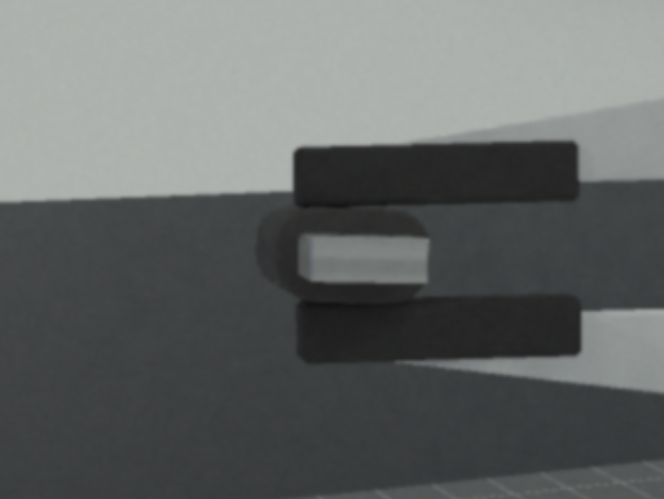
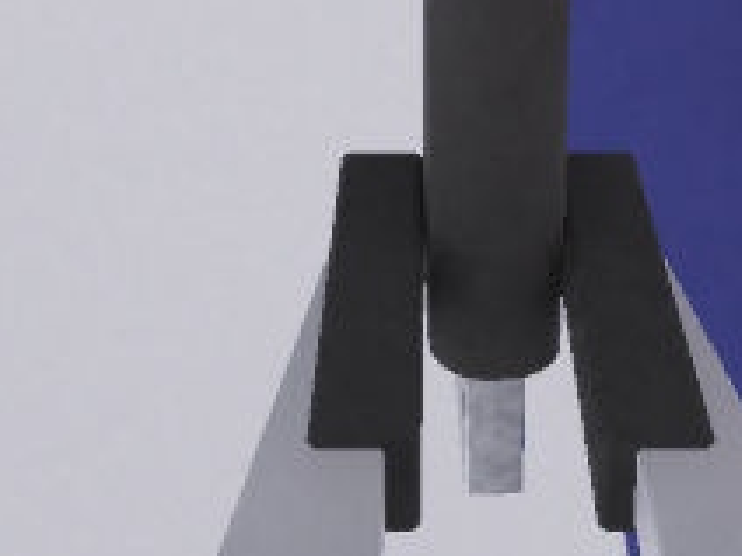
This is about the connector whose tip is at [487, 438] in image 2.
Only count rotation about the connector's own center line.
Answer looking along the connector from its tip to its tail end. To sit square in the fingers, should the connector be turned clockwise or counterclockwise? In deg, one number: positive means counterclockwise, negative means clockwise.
3

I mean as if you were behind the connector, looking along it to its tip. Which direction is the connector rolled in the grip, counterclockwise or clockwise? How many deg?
3 deg counterclockwise

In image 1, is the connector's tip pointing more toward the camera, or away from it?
toward

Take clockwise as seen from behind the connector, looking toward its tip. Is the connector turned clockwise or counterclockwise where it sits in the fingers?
counterclockwise

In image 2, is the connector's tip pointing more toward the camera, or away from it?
away

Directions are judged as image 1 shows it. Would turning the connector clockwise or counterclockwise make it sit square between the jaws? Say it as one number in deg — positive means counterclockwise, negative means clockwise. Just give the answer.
3
